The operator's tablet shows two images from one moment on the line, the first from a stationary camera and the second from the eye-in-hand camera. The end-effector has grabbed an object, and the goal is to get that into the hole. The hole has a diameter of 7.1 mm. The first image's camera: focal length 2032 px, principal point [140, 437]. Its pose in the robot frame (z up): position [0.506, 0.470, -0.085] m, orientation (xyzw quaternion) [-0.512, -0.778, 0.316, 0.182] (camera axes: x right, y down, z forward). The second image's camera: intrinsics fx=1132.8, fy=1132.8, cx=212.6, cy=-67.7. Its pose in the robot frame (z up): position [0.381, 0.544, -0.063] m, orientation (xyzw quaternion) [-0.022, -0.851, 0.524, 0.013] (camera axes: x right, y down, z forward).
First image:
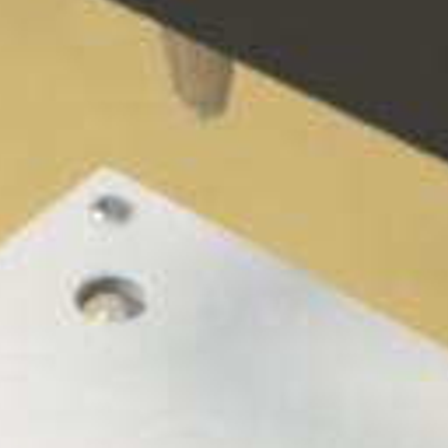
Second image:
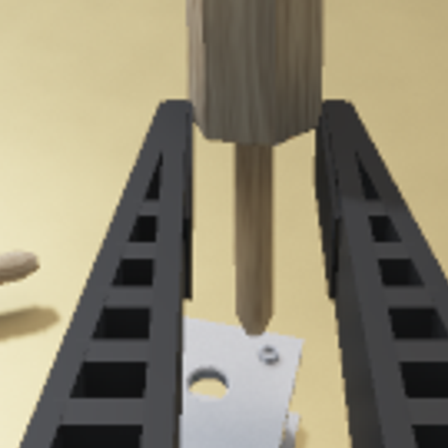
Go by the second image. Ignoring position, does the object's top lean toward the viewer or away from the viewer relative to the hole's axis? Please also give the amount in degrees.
13° away
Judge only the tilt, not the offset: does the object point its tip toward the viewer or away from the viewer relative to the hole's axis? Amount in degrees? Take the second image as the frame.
13° toward
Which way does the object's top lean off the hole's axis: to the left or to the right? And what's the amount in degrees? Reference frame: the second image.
1° left
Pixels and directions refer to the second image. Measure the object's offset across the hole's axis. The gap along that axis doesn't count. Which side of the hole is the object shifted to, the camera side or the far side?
The camera side, 7 mm.
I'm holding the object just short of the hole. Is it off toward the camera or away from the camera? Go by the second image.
It's off toward the camera.
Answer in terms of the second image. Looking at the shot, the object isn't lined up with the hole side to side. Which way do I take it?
Left
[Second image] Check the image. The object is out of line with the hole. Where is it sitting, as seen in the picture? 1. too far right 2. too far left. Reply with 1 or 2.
1
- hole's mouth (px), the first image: [113, 296]
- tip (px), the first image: [209, 110]
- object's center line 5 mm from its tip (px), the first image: [197, 65]
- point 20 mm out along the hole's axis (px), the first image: [102, 138]
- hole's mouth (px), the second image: [208, 383]
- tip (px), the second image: [254, 331]
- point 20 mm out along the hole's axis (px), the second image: [208, 298]
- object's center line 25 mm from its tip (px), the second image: [254, 189]
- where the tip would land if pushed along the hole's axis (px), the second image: [252, 418]
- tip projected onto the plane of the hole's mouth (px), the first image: [212, 270]
